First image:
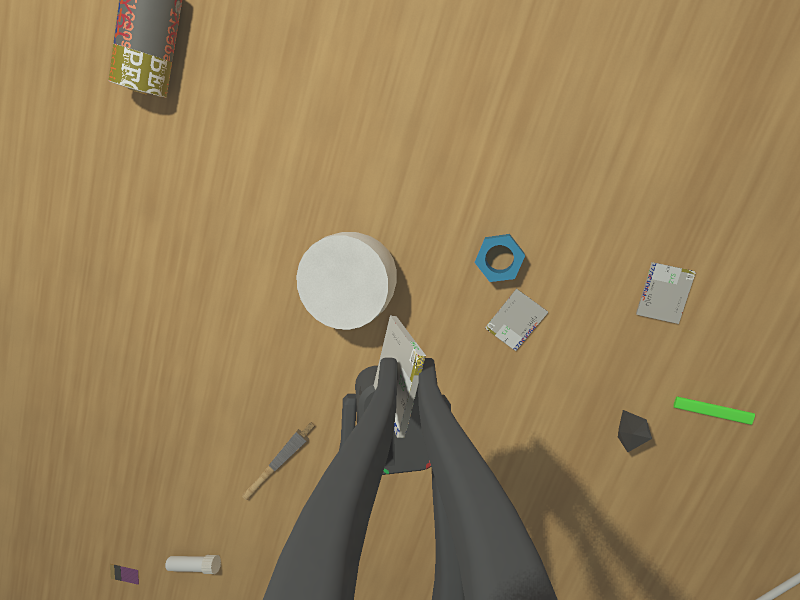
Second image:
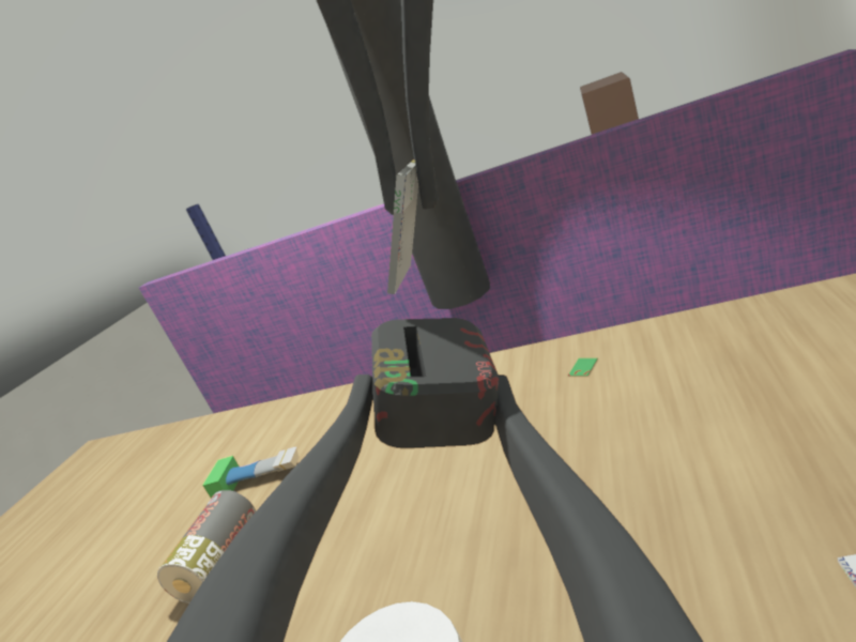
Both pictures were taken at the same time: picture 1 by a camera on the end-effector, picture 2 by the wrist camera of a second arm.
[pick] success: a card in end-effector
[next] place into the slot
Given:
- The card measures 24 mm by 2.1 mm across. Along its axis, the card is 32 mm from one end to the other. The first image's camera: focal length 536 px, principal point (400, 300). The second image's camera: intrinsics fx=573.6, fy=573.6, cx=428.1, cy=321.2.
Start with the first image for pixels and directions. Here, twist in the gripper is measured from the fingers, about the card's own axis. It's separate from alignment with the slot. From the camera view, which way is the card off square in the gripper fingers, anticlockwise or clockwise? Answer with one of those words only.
clockwise
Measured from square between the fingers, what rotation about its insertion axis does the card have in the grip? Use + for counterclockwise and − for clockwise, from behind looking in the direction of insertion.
-14°
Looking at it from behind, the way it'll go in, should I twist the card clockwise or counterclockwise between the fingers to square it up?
counterclockwise
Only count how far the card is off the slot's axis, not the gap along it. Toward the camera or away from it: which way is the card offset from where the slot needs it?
Toward
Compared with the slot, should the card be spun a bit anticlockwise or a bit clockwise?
anticlockwise
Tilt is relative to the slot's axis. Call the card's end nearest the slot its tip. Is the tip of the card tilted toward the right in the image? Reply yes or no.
no
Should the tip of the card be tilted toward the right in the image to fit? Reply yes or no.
yes
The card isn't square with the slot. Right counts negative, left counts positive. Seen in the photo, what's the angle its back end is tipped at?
-5°
